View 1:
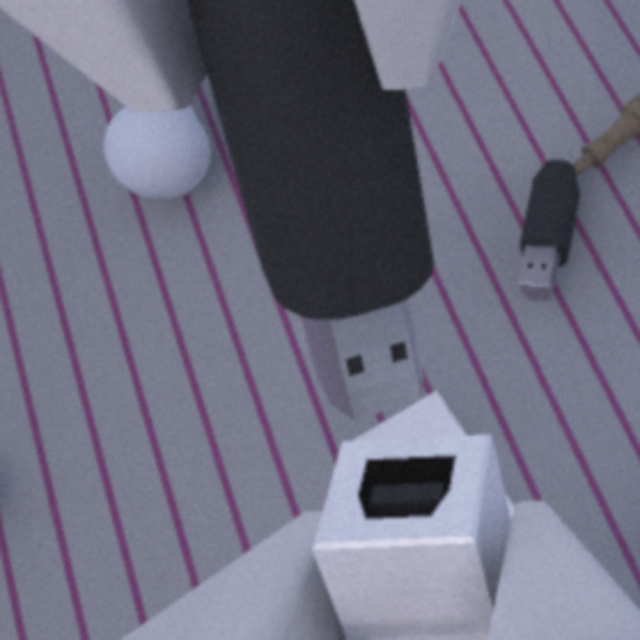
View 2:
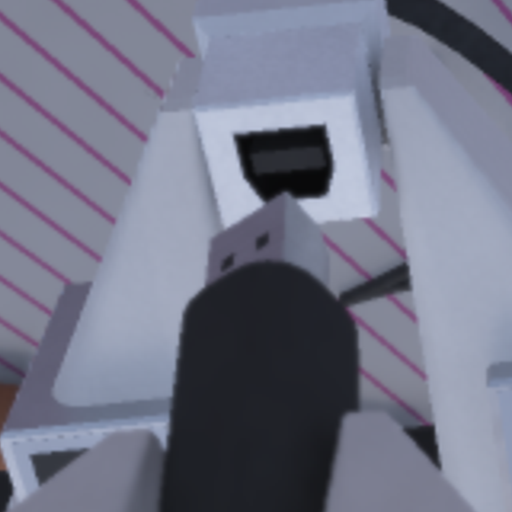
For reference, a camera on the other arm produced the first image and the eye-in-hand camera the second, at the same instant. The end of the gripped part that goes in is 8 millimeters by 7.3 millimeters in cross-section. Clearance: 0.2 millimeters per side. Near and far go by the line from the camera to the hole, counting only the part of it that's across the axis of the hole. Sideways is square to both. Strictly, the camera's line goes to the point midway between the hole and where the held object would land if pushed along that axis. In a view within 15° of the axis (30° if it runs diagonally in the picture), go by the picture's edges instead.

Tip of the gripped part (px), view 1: x=375, y=386
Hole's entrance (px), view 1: x=405, y=486
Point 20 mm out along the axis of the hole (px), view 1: x=352, y=312
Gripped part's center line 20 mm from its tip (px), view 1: x=329, y=179
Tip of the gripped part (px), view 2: x=275, y=242
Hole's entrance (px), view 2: x=287, y=165
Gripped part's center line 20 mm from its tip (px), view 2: x=267, y=391
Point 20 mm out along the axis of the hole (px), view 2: x=266, y=297
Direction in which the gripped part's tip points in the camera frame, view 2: [-0.12, -0.58, 0.80]
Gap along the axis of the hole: 12.2 mm
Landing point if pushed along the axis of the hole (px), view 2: x=287, y=165
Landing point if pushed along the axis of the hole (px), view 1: x=405, y=486

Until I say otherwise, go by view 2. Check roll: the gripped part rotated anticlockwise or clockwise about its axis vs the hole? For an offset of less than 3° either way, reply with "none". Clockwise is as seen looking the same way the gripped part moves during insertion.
Anticlockwise

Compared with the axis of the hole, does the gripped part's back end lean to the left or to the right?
Right

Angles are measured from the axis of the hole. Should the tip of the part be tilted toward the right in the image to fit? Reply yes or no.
yes

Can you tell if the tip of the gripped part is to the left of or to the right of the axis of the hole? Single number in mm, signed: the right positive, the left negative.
0.0
